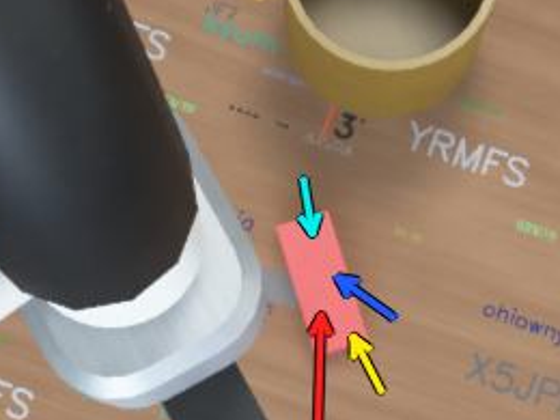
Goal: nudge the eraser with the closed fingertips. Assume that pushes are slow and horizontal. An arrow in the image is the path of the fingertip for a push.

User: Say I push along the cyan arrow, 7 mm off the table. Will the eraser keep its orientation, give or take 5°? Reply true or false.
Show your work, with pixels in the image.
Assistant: The push goes from (303, 179) to (312, 233).
In the image, it goes mostly down.
The center of mass is at (321, 284).
The push's line passes through the center of mass.
Pushing down, through the center of mass, slides it with almost no turn.
Answer: true
